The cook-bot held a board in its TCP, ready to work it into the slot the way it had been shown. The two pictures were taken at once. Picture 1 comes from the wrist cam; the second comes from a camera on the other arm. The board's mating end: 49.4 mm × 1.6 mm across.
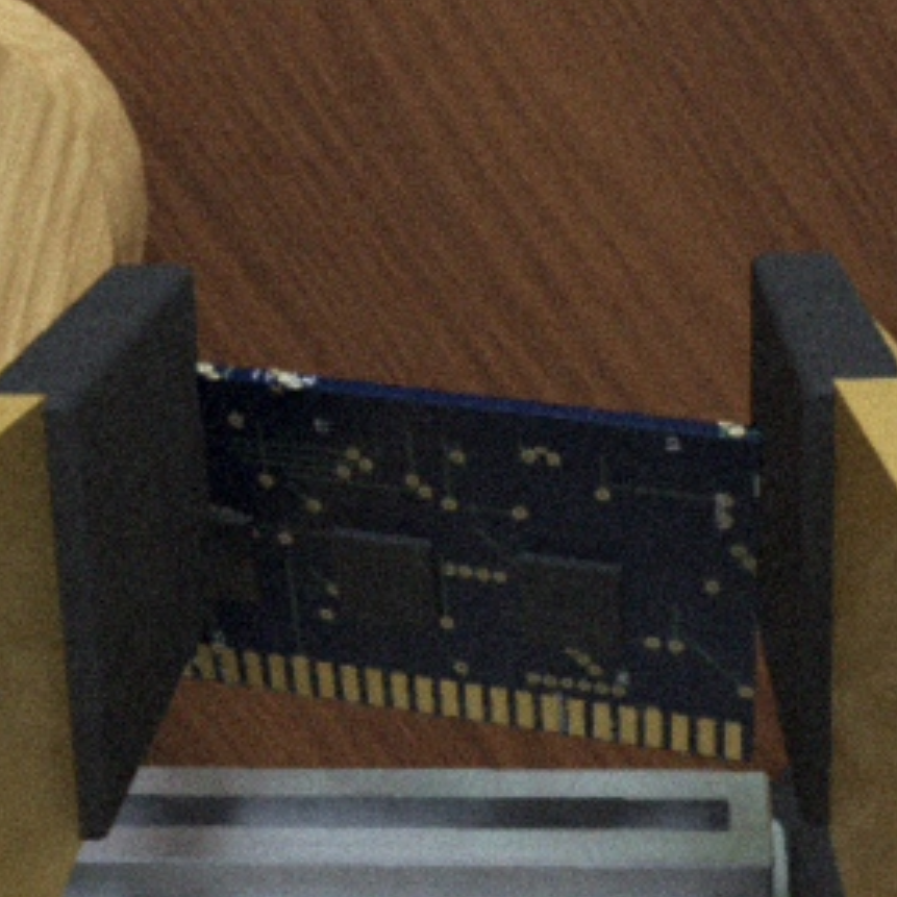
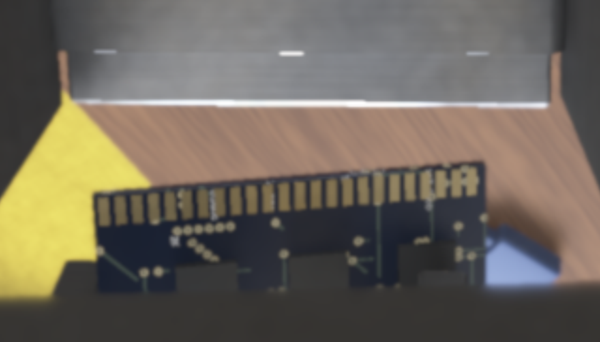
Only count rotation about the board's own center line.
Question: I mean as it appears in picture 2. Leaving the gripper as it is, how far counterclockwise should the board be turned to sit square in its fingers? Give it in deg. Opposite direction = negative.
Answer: -14
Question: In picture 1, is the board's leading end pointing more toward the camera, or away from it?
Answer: Away
